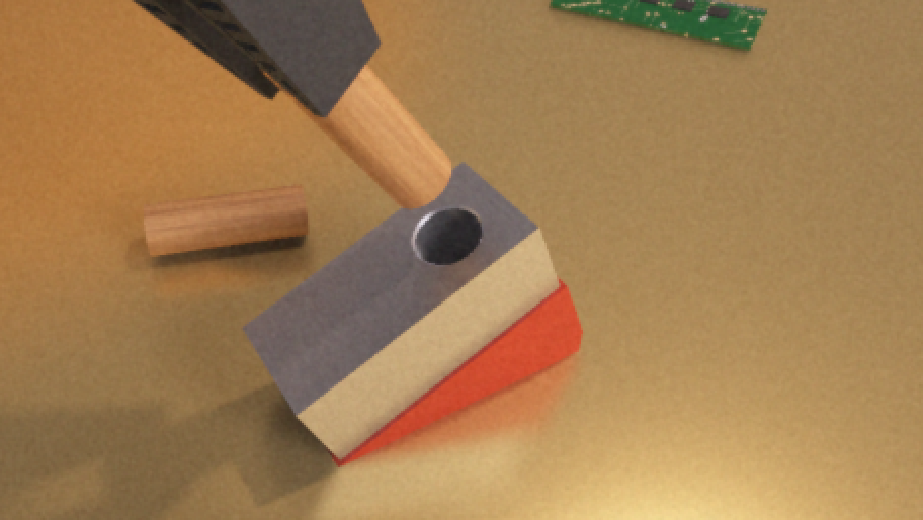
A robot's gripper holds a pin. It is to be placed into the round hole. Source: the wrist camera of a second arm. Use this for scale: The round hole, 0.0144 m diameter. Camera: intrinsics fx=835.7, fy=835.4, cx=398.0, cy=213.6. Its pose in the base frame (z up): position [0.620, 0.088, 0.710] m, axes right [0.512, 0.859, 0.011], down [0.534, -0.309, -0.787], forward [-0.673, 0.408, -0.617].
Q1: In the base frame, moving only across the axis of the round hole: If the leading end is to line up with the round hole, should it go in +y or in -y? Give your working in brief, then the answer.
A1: Move right ≈ -0.3 mm, along [0.25, 0.89, 0.39]
Move away from the camera ≈ -5.8 mm, along [-0.97, 0.23, 0.10]
y: -0.3 × 0.89 + -5.8 × 0.23 = -1.6 mm
Final answer: -y
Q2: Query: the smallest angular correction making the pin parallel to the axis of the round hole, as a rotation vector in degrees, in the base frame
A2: [-12, 6, 3]
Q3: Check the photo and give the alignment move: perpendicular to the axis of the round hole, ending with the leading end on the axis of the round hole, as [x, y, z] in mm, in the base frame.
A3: [5.5, -1.6, -0.7]
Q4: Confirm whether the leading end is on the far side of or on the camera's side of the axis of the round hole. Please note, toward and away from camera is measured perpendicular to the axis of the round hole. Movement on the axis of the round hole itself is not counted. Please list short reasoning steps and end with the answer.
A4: Leading end at (421, 179), round hole at (447, 234)
Gap along the axis ≈ 12.0 mm
Pushed straight in, it lands at (439, 215)
Its miss has a component of 20.9 px away from the camera
Scale that way ≈ 3.6 px/mm
Offset = 20.9 / 3.6 = 5.8 mm
Final answer: Far side
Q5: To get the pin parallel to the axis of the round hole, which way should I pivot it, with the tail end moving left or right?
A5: Right
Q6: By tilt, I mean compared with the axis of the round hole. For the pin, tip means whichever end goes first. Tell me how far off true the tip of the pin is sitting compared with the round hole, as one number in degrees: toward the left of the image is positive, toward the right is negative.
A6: -13°
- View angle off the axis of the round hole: 40°
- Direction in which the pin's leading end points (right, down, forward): [0.54, 0.53, 0.65]
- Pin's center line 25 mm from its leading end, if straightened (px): (378, 91)
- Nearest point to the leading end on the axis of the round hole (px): (429, 199)
